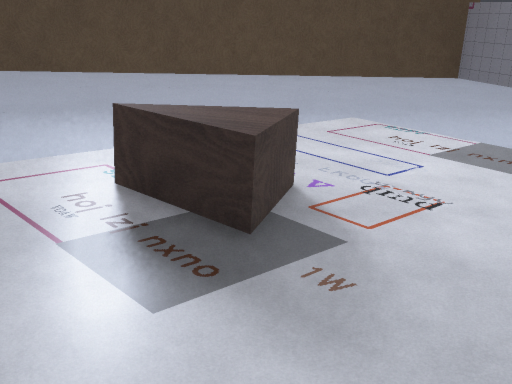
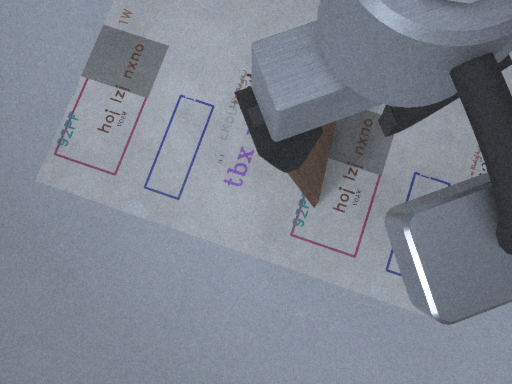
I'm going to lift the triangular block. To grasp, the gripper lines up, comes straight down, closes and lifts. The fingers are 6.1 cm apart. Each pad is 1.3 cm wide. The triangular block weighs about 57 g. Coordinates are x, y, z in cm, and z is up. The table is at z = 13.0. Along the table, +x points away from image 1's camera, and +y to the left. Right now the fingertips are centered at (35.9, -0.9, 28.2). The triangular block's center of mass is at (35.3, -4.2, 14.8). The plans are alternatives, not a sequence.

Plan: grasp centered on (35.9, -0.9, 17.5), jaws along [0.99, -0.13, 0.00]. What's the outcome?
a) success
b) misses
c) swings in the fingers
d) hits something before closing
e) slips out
b

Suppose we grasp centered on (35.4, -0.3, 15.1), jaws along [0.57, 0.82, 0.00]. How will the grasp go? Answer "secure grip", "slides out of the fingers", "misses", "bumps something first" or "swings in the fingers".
bumps something first

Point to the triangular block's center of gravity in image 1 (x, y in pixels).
(219, 157)
